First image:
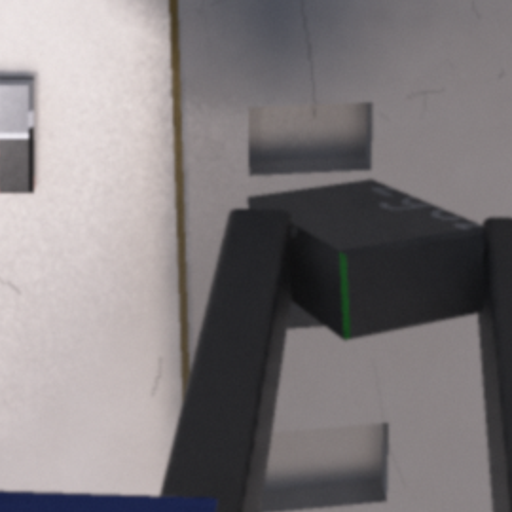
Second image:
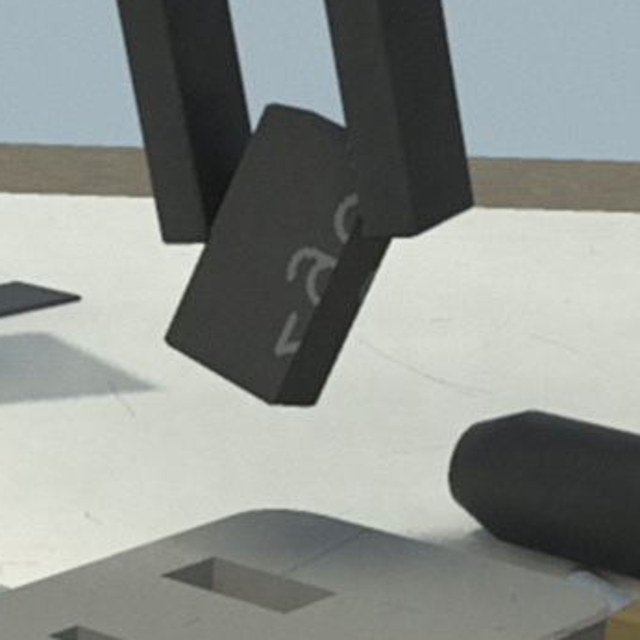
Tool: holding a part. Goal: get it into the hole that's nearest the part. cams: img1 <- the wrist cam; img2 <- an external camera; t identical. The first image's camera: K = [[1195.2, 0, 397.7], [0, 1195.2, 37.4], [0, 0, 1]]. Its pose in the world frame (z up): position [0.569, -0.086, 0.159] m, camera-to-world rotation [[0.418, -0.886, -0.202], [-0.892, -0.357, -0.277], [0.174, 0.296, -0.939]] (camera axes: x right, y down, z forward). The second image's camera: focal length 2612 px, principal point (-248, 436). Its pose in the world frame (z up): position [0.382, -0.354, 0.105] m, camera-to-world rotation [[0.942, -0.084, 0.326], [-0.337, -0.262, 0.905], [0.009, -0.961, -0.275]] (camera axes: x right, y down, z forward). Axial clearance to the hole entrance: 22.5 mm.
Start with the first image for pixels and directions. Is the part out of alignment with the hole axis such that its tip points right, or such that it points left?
left

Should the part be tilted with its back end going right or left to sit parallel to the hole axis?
left

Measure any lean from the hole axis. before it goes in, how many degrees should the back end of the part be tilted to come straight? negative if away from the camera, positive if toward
-9°

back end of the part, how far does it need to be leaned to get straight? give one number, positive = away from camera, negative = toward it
+9°

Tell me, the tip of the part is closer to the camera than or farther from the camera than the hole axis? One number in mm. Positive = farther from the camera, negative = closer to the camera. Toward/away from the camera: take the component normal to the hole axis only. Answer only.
0.5

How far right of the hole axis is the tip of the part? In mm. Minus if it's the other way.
-2.5
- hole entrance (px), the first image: (310, 139)
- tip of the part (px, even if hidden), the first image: (311, 223)
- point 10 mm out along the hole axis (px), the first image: (319, 169)
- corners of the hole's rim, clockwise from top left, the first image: (248, 107), (372, 102), (371, 170), (249, 176)
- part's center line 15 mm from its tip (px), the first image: (364, 252)
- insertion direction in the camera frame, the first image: [-0.17, -0.30, 0.94]
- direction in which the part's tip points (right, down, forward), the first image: [-0.43, -0.06, 0.90]
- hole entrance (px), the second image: (248, 584)
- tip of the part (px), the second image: (237, 376)
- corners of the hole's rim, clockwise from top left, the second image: (158, 575), (213, 556), (339, 593), (285, 614)
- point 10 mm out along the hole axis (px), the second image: (254, 494)
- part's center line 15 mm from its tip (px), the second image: (296, 245)
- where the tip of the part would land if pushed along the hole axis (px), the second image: (224, 581)
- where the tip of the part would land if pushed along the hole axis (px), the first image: (293, 147)
